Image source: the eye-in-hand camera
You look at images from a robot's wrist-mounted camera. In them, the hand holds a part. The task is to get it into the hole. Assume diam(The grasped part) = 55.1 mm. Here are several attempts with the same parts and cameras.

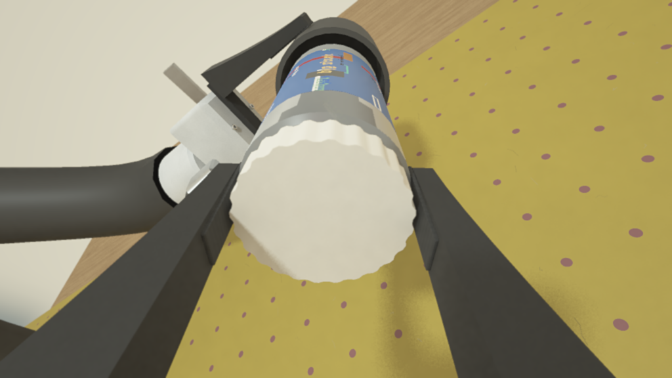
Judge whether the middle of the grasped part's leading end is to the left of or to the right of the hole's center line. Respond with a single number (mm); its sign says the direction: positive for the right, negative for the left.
0.0
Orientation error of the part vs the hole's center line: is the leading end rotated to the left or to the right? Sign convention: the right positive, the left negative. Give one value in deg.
0.0
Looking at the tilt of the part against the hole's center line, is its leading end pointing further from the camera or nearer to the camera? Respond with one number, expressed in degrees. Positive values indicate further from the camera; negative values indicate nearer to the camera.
0.0
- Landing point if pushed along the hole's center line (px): (332, 91)

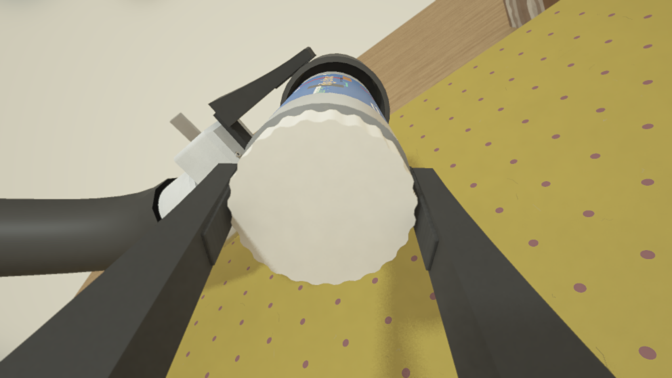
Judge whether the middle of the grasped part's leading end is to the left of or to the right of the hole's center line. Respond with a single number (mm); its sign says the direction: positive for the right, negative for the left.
-1.5
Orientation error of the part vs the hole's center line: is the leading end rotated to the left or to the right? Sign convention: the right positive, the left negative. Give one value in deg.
0.1
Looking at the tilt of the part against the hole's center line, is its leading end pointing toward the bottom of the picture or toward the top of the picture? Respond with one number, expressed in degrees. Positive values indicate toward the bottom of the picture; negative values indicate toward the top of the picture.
0.1
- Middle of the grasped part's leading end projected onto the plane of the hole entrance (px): (332, 116)

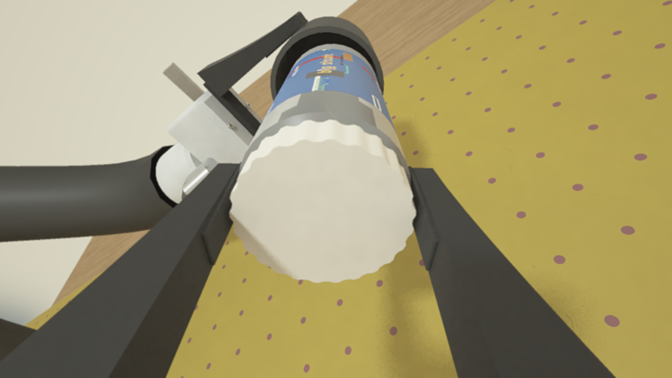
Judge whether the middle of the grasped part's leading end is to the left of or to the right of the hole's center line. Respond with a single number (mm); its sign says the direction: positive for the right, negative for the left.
3.5
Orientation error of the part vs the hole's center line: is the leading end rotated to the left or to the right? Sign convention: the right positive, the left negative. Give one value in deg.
0.0
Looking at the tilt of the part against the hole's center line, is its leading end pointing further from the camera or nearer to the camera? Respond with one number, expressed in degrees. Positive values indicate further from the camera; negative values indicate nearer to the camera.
0.0
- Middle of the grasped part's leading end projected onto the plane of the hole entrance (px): (332, 90)

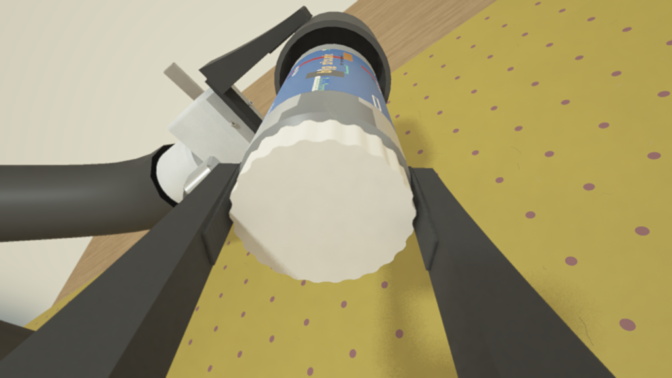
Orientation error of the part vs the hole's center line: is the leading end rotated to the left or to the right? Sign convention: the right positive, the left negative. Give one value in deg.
-0.1
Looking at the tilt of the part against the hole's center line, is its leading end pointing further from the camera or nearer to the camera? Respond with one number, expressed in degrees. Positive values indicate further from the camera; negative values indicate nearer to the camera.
0.0
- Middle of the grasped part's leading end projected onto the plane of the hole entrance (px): (332, 92)
